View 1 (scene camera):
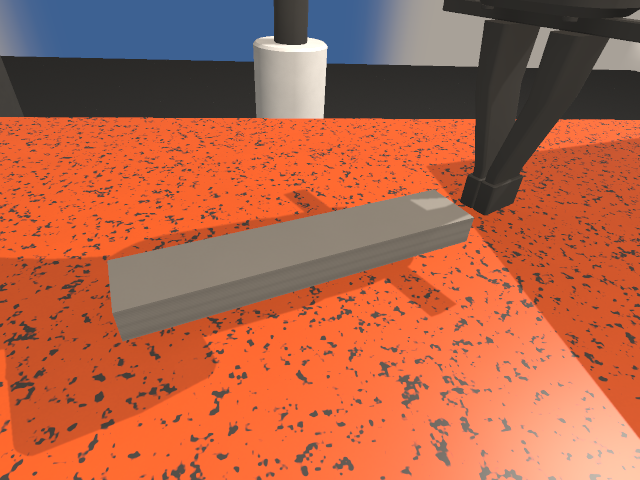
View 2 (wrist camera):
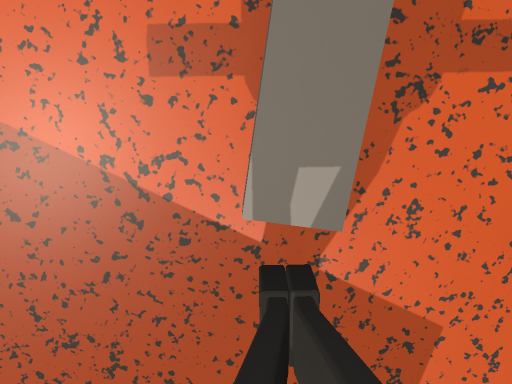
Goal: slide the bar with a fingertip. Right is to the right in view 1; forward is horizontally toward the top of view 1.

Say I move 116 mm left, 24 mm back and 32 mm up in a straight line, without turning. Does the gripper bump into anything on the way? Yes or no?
Yes
